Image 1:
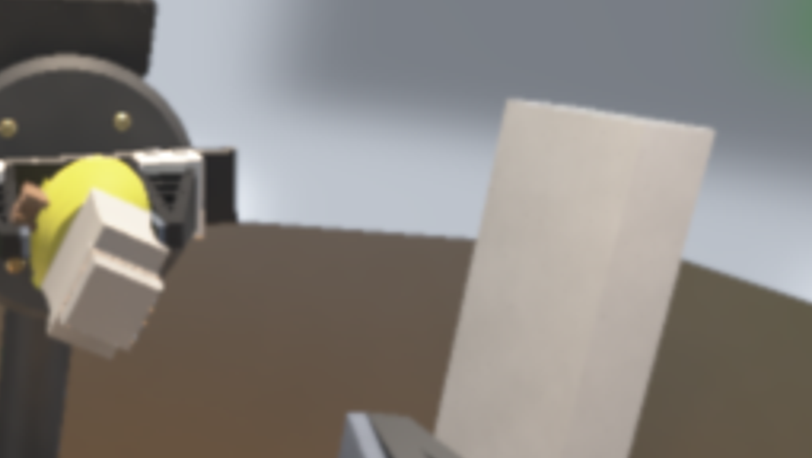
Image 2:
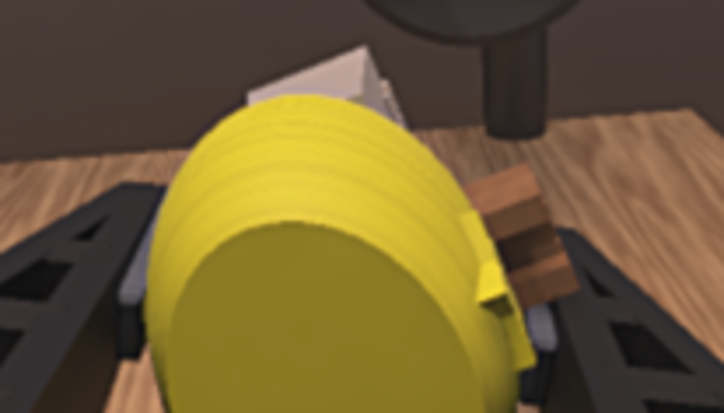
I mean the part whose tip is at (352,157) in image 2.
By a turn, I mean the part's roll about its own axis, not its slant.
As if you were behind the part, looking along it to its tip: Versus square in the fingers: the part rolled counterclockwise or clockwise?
counterclockwise

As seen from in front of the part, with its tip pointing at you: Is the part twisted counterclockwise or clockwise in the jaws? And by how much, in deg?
clockwise, 28.1 degrees
